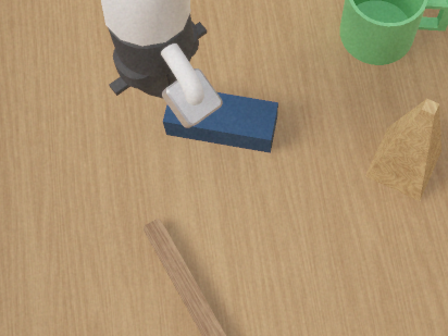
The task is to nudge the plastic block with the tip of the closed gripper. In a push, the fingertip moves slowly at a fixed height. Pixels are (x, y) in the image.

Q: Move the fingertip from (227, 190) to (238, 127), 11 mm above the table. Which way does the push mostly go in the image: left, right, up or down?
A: up

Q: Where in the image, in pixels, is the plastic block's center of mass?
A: (221, 118)

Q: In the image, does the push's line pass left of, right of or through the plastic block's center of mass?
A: Right of it

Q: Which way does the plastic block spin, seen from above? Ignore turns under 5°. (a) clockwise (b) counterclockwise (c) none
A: b
